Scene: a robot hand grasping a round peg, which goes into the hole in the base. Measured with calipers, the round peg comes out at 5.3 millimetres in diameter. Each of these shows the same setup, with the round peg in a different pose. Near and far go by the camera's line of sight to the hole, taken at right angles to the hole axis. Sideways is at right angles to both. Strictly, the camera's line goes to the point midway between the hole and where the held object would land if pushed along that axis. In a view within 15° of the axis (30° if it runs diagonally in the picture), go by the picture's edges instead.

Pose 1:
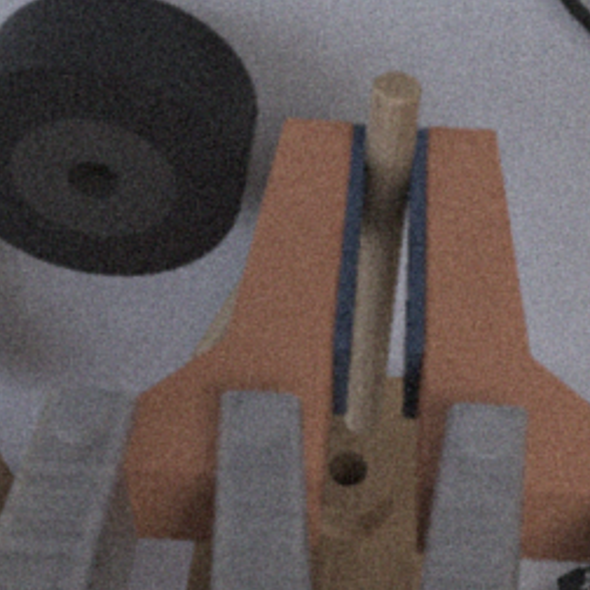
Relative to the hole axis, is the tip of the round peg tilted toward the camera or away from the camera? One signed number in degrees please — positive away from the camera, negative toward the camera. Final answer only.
0
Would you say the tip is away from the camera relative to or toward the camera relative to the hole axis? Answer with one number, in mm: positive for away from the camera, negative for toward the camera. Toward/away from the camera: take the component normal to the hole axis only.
-3.8
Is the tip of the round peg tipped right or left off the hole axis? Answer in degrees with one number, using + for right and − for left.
-2
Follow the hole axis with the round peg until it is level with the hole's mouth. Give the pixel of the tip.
(359, 490)
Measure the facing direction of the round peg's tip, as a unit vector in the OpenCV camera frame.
[-0.08, 0.76, 0.65]

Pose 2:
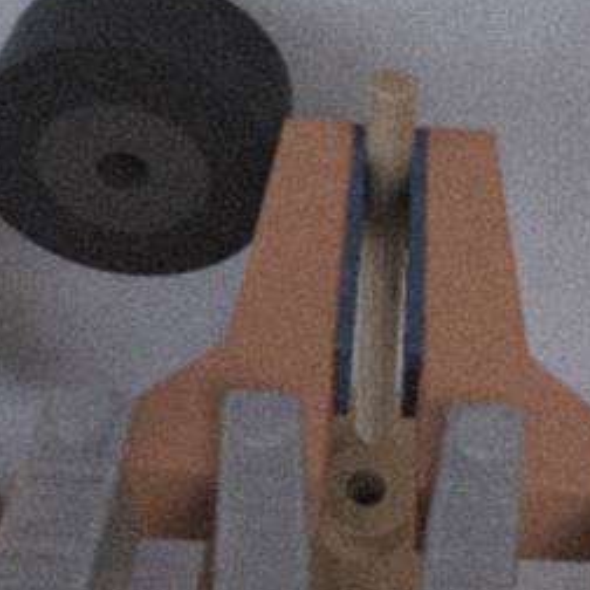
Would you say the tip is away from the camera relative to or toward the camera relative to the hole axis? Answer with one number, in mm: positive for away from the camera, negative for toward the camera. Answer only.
0.3
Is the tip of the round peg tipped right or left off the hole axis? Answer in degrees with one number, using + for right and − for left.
3
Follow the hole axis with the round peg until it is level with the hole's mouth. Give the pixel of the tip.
(366, 485)
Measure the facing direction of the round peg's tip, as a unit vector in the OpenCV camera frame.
[-0.04, 0.78, 0.62]

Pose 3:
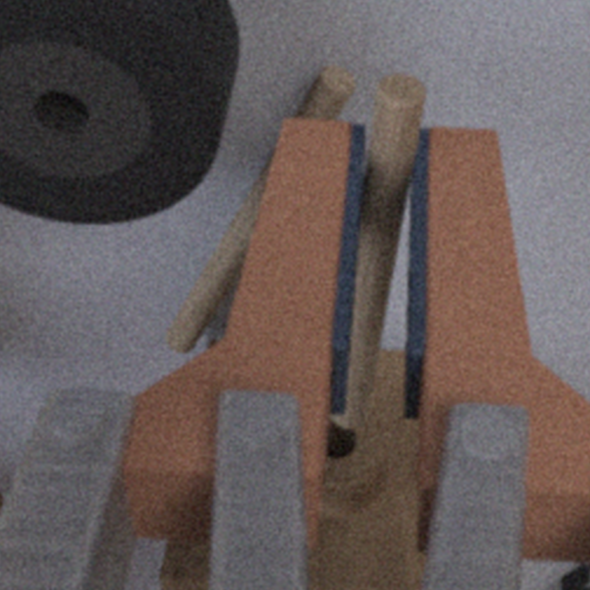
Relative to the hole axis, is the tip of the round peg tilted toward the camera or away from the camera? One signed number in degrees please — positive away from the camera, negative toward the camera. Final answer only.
3
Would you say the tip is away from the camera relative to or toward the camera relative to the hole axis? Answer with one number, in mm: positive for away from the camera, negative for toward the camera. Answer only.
0.5
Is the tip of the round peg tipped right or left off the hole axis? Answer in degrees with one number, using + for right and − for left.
-4
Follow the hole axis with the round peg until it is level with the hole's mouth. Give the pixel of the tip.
(348, 436)
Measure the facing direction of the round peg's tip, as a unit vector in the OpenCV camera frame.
[-0.11, 0.74, 0.66]

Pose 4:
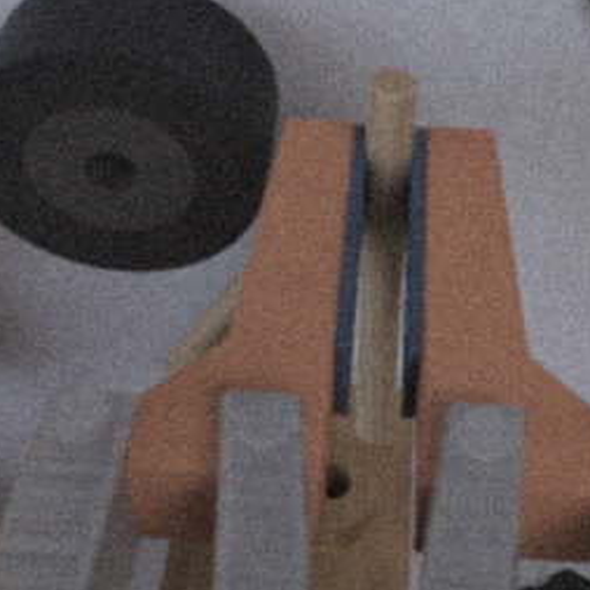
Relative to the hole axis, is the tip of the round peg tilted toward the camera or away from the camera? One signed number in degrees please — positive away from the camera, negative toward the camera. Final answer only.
-1
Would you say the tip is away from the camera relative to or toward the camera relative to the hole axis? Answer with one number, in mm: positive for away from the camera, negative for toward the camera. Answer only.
-1.4
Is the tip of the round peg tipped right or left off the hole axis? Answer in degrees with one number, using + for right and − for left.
6
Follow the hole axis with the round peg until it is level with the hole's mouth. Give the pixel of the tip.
(357, 495)
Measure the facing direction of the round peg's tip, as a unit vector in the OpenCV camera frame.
[-0.04, 0.78, 0.62]

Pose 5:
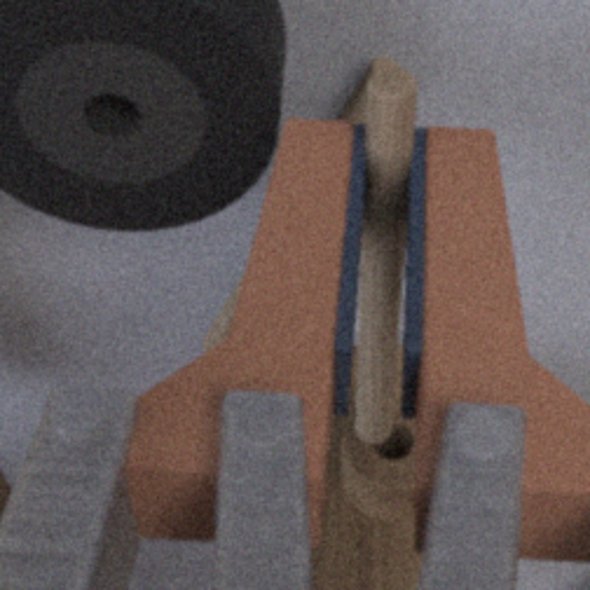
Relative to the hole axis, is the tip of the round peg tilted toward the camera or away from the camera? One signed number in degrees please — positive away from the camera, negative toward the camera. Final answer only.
0
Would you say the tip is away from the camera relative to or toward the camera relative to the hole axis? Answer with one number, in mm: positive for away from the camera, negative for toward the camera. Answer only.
0.4
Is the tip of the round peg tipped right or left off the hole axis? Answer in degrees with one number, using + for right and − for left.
0
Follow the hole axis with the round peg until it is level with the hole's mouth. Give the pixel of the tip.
(373, 437)
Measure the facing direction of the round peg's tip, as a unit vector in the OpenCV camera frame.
[-0.04, 0.78, 0.62]

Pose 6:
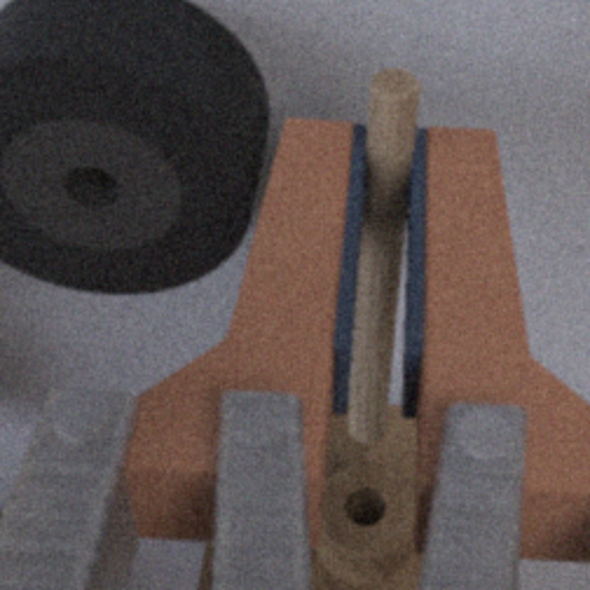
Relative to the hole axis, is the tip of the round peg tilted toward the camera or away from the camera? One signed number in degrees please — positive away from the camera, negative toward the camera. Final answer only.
0
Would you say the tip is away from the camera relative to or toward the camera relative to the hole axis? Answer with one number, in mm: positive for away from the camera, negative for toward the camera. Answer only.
5.4
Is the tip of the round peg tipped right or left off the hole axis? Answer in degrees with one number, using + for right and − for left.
-1
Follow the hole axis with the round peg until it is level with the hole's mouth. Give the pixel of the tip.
(364, 472)
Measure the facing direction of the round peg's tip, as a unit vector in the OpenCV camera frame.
[-0.06, 0.78, 0.62]

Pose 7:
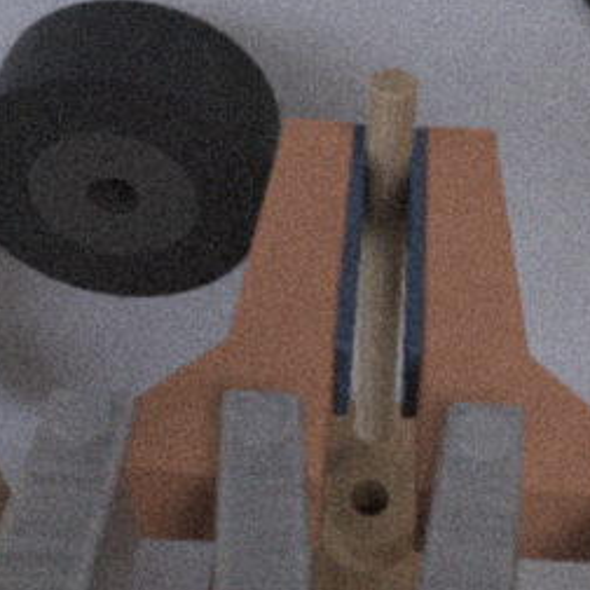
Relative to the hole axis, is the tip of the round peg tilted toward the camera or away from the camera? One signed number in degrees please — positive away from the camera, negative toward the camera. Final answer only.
0
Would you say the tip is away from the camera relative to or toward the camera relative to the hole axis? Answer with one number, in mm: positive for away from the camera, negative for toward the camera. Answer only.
0.0
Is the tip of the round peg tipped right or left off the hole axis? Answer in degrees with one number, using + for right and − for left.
0
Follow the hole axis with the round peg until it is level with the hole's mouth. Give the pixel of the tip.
(369, 497)
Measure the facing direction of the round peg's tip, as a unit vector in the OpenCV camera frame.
[-0.04, 0.78, 0.62]

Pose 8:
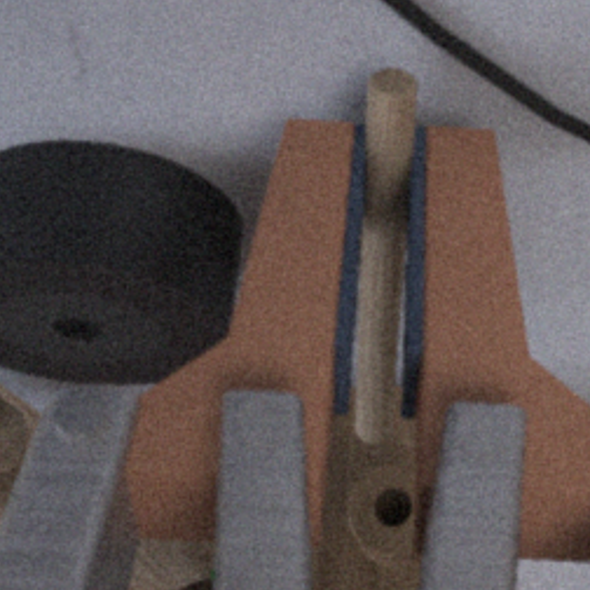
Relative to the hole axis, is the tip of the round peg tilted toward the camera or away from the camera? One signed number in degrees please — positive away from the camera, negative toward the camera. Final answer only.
-11
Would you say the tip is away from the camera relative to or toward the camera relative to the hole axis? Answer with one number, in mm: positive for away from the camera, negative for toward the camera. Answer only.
2.9
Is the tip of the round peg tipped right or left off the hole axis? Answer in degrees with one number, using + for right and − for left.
-14
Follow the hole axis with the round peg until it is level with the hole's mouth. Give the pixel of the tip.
(395, 486)
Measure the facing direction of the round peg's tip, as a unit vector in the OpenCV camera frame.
[-0.04, 0.78, 0.62]
